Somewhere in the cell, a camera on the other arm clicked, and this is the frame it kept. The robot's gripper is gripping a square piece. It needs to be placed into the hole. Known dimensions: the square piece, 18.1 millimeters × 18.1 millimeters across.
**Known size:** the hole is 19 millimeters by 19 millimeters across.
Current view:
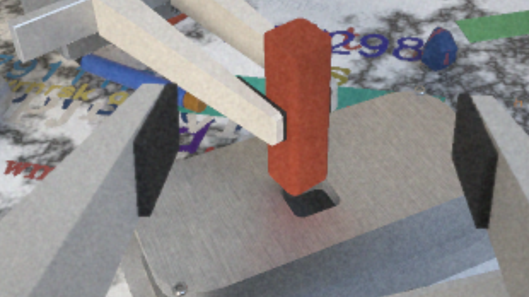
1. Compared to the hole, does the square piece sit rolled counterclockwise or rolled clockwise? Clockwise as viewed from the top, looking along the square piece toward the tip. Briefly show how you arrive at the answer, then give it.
Across its tip, its midline runs from [279, 184] to [315, 163]
Matched to the hole, that would run from [276, 180] to [318, 166]
So it's rolled about 13° counterclockwise
Final answer: Counterclockwise

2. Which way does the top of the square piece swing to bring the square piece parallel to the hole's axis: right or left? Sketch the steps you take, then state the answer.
Tip at [297, 173]
50 mm back along its center line: [297, 70]
If it were straight, that would be at [291, 66]
The difference has a component of 6.3 px right
At about 2.91 px/mm, that's 6.3 / 2.91 = 2.2 mm
Its top leans asin(2.2 / 50) = 3° that way, so its tip points left
Final answer: Left

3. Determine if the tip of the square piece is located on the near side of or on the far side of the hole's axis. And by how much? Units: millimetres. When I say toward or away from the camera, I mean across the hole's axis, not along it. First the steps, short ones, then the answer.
Tip at [297, 173], hole at [310, 195]
Gap along the axis ≈ 2.8 mm
Pushed straight in, it lands at [298, 179]
Its miss has a component of 17.2 px to the far side
Scale that way ≈ 1.78 px/mm
Offset = 17.2 / 1.78 = 9.7 mm
Final answer: 9.7 mm to the far side

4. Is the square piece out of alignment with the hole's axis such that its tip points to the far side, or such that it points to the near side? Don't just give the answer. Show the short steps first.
Tip at [297, 173]
50 mm back along its center line: [297, 70]
If it were straight, that would be at [291, 66]
The difference has a component of 4.5 px to the near side
At about 1.64 px/mm, that's 4.5 / 1.64 = 2.7 mm
Its top leans asin(2.7 / 50) = 3° that way, so its tip points to the far side
Final answer: Far side

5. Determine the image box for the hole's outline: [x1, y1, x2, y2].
[277, 173, 344, 220]

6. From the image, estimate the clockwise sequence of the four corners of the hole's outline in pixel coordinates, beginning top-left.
[277, 188], [321, 173], [344, 203], [298, 220]

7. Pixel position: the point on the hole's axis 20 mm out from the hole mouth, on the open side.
[308, 155]

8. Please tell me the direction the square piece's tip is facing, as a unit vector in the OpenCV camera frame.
[-0.02, 0.74, 0.67]
